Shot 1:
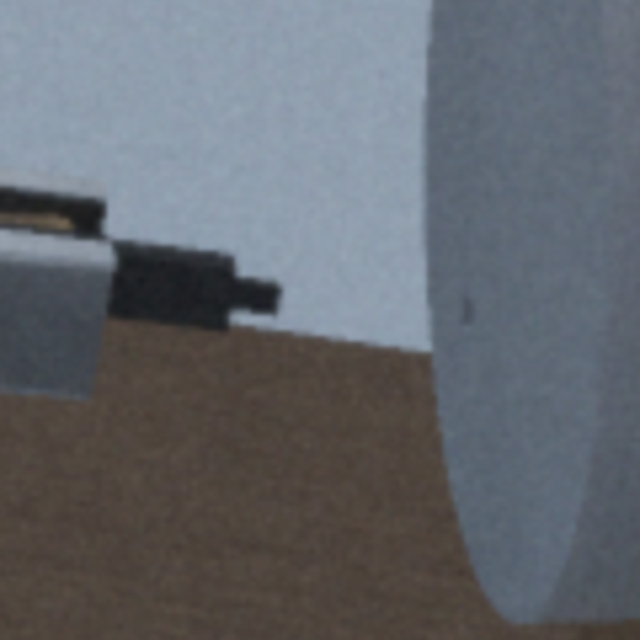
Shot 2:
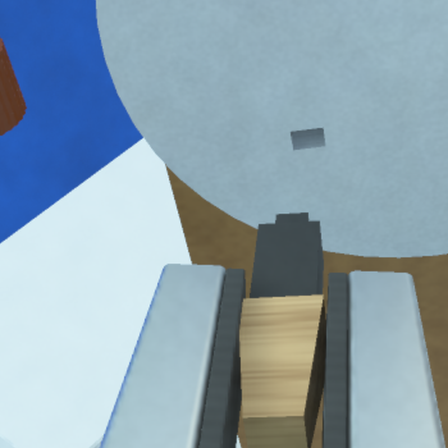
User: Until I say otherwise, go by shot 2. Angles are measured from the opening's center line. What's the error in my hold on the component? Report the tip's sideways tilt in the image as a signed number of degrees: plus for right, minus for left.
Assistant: 3°
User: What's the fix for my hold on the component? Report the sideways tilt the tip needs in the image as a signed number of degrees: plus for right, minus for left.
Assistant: -3°
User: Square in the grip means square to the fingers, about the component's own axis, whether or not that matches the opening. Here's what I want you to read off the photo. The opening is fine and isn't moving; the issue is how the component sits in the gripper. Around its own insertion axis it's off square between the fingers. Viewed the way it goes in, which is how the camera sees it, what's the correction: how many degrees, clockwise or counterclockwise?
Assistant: 6 degrees clockwise
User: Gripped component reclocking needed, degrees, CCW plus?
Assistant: -6°
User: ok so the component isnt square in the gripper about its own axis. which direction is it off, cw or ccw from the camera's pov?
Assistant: ccw
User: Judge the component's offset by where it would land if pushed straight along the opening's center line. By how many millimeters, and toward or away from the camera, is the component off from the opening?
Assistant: 1.0 mm toward the camera.
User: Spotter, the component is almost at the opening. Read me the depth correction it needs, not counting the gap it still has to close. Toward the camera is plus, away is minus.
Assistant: -1.0 mm
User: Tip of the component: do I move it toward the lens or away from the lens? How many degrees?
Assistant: Toward the lens, 7°
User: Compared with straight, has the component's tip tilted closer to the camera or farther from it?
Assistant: Farther from the camera.
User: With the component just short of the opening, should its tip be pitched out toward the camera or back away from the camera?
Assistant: Out toward the camera
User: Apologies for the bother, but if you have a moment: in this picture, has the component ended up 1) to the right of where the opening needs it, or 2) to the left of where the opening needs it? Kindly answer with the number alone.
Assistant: 2
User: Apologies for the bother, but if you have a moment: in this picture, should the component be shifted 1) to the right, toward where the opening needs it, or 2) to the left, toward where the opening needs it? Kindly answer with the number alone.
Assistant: 1
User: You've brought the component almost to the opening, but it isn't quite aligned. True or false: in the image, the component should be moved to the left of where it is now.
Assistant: False
